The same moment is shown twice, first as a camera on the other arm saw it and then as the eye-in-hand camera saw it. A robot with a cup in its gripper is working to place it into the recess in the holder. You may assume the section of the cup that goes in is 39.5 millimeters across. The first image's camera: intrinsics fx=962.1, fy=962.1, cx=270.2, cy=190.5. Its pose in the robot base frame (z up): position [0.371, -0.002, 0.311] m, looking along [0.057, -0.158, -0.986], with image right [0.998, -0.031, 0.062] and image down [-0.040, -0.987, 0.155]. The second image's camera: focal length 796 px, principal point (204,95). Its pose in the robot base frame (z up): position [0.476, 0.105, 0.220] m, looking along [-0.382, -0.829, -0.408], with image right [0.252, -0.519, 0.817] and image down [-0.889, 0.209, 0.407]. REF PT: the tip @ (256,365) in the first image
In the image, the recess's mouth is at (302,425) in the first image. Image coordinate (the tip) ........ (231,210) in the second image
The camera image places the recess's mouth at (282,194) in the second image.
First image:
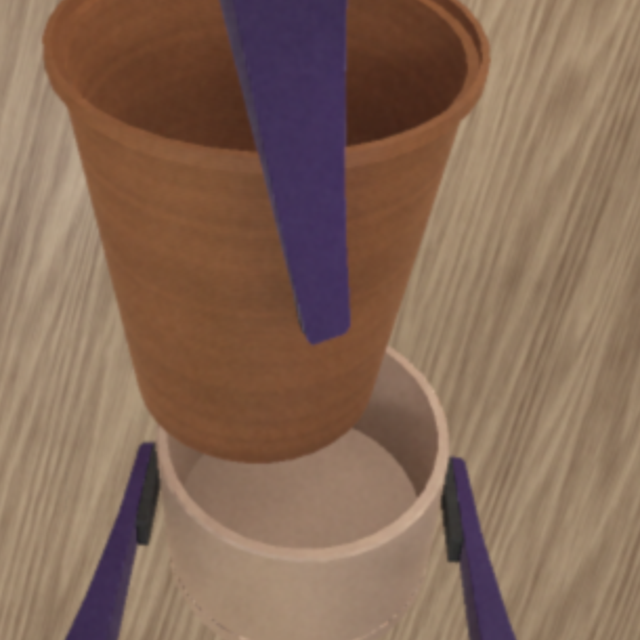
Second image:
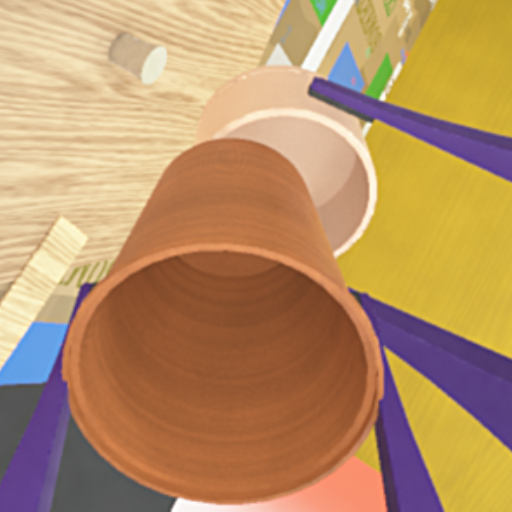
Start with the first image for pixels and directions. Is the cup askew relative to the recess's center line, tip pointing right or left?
left
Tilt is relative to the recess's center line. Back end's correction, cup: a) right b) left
b
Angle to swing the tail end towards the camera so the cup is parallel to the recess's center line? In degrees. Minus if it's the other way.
1.4
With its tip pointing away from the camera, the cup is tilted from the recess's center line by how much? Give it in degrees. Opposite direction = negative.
-1.4
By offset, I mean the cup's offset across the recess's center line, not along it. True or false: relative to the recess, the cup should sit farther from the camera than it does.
False
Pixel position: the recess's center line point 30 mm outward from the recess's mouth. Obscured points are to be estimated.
(307,291)
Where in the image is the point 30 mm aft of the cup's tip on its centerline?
(260,226)
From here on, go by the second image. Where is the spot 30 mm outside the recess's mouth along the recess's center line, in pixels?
(288,264)
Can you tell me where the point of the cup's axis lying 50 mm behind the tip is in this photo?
(223,338)
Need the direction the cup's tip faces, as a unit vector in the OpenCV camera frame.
[0.06, -0.35, 0.93]
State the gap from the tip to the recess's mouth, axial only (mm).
2 mm
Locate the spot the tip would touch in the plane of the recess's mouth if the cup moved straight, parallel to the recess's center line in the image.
(231,206)
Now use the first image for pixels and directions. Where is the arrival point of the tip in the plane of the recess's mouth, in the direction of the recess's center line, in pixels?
(256,373)
